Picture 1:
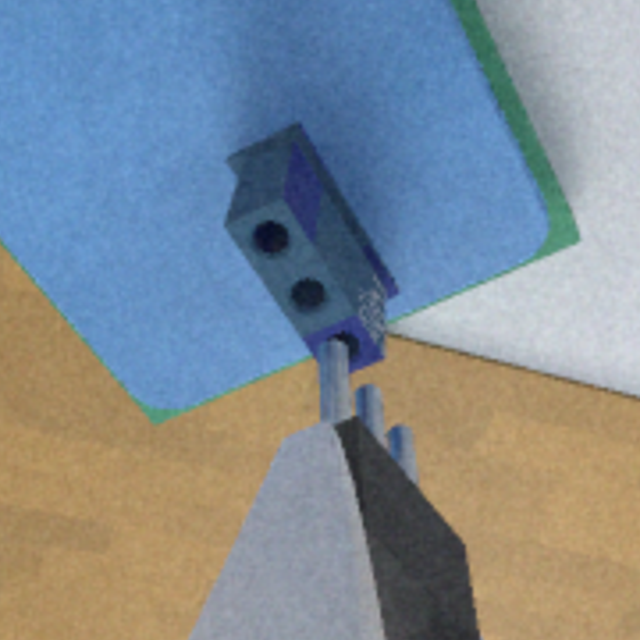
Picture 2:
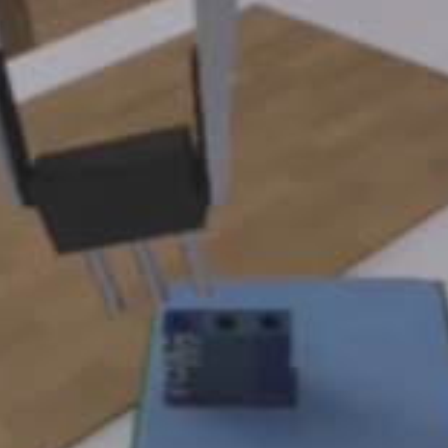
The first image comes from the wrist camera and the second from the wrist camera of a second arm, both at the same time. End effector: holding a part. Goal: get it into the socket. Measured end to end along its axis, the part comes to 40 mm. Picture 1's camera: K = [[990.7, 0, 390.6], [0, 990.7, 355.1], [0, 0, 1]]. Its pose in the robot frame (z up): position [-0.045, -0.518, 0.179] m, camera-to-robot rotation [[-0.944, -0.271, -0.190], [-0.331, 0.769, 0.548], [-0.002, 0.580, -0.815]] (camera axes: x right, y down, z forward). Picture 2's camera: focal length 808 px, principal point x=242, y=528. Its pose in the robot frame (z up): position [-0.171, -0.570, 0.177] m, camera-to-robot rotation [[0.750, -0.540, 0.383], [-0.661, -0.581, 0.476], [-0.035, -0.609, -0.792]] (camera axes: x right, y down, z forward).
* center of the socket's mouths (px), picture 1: x=308, y=295
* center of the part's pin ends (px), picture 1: x=367, y=394
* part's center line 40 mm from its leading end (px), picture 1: x=386, y=603
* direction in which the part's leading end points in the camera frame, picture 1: [-0.08, -0.70, 0.71]
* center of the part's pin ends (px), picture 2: x=160, y=301
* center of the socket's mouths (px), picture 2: x=227, y=321
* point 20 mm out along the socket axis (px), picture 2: x=223, y=257
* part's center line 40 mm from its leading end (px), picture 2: x=107, y=155
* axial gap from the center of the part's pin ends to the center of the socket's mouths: 8.6 mm
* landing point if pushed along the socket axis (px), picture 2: x=163, y=327
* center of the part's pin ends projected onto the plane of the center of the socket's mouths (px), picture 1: x=368, y=363
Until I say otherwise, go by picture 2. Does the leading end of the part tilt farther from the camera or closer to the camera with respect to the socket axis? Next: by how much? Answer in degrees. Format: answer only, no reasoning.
closer, 1°
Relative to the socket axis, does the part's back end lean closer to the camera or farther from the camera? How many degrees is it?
farther, 1°
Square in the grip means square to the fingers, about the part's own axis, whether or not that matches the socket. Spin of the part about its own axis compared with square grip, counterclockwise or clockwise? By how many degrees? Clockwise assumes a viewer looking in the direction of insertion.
0°
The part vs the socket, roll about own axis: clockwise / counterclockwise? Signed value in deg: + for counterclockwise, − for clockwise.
0
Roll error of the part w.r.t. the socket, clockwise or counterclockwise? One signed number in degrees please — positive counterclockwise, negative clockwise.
0
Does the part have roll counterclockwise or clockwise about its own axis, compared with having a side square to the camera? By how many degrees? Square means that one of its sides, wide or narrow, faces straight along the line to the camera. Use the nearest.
clockwise, 18°
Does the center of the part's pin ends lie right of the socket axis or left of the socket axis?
left
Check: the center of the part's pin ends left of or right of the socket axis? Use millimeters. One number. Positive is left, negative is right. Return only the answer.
17.2
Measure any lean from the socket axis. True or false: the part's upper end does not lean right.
true
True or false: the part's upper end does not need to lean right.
false
